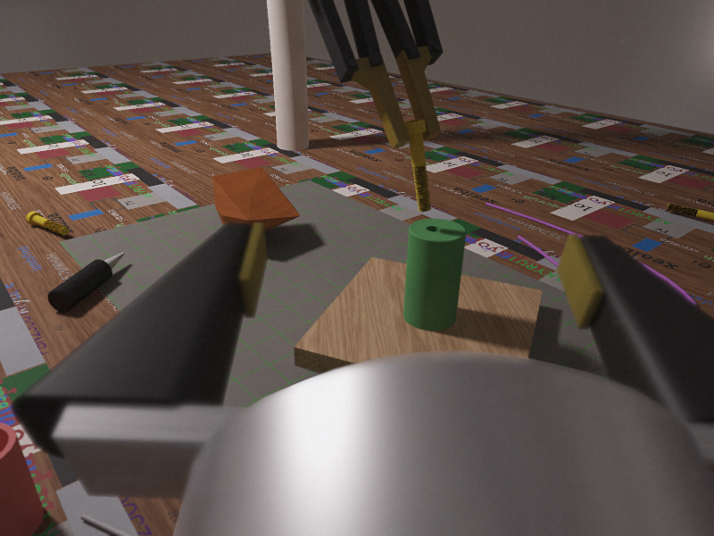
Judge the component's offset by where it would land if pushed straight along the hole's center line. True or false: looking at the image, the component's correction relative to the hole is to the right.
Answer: True
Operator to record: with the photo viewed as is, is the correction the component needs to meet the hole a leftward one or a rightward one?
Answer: Rightward
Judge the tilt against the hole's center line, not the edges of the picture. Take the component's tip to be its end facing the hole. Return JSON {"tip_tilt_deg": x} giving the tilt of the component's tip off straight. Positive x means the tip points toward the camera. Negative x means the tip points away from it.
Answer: {"tip_tilt_deg": 4}
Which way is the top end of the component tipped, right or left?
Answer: It's tipped left.
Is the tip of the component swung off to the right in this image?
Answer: Yes.
